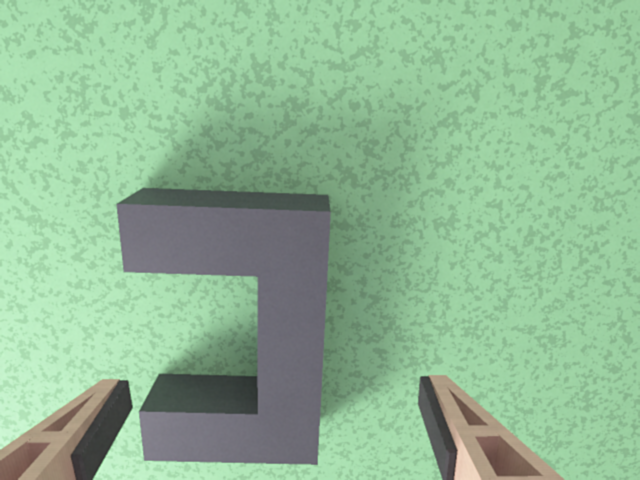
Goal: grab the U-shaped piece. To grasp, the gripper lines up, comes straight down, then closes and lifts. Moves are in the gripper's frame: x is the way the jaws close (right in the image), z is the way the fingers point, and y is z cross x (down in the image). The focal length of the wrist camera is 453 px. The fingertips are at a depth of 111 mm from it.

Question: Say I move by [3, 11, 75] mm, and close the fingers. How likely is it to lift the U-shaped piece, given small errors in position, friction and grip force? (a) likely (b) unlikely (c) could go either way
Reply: a

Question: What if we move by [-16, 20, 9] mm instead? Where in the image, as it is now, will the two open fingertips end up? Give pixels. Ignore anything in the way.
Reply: [97, 432] and [350, 429]

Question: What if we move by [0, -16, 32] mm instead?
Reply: [164, 278] and [398, 276]
